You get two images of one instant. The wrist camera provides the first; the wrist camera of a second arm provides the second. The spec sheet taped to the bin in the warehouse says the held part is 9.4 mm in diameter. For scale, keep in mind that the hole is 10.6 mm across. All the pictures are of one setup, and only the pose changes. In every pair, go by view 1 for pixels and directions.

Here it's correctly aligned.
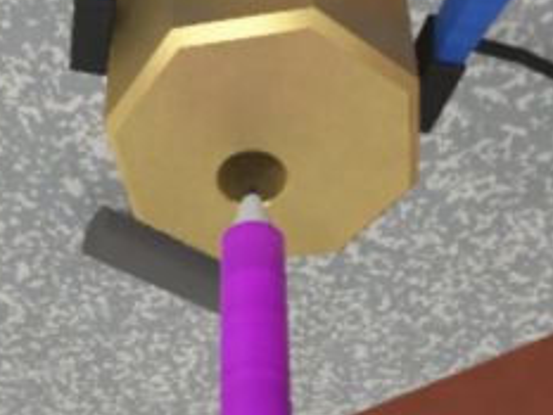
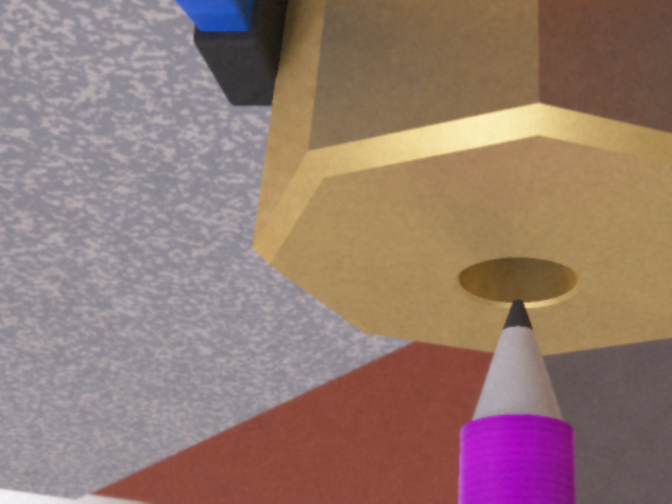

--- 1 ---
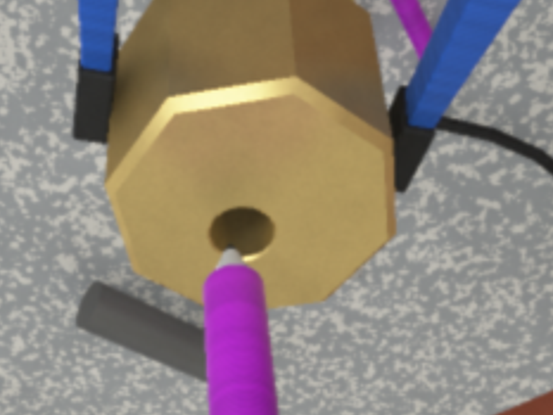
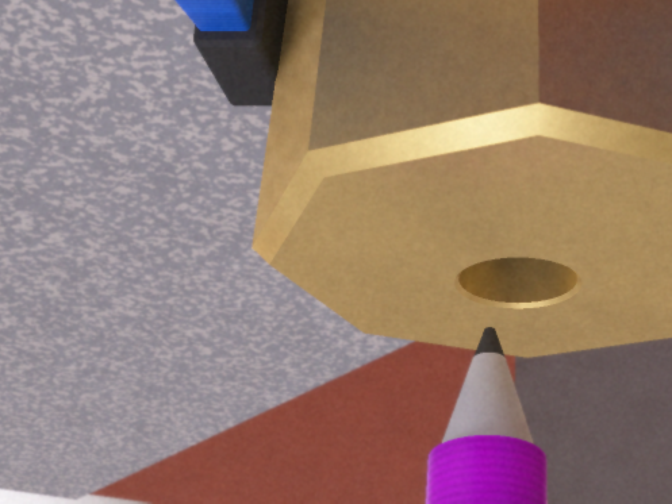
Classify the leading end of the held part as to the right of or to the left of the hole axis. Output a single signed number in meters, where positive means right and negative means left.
-0.002

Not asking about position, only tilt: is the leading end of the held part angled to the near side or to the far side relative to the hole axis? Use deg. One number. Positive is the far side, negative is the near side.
7

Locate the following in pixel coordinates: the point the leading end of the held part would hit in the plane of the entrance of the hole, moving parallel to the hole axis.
(229,225)

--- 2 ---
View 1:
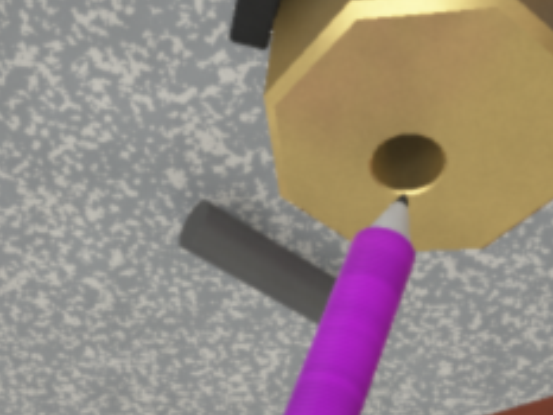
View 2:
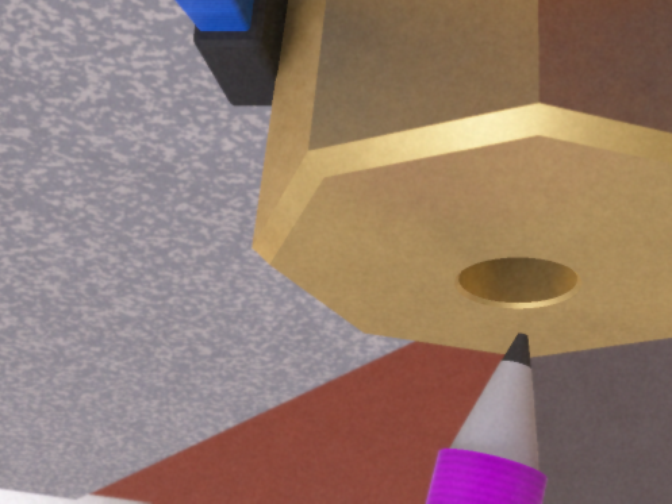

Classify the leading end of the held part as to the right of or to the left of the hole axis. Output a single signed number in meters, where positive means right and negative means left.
0.000

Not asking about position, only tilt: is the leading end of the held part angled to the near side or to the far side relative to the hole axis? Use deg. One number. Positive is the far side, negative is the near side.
0

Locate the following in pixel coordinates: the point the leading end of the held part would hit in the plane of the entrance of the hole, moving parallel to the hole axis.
(404,177)

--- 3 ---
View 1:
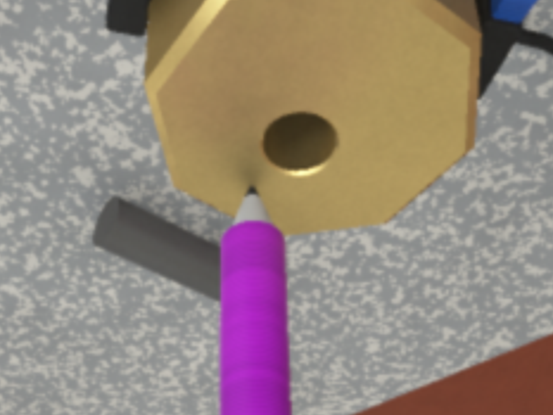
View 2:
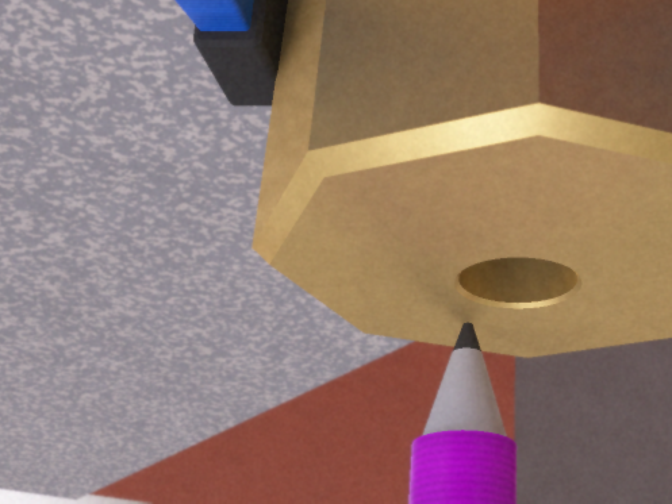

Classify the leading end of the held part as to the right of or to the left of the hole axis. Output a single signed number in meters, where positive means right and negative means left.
-0.007

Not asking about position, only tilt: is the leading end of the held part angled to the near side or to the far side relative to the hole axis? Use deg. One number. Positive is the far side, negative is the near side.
0

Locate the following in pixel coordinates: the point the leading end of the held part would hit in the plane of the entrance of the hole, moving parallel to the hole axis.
(252,187)
